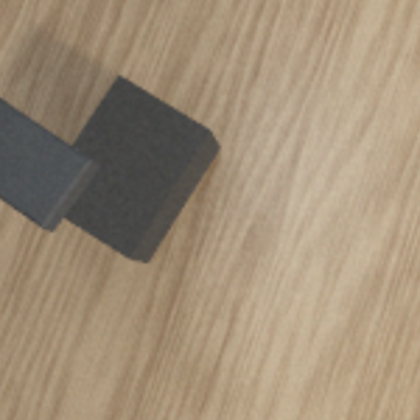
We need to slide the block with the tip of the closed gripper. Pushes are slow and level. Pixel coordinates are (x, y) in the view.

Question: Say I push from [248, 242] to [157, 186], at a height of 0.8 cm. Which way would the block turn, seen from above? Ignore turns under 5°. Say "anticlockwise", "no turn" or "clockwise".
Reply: no turn
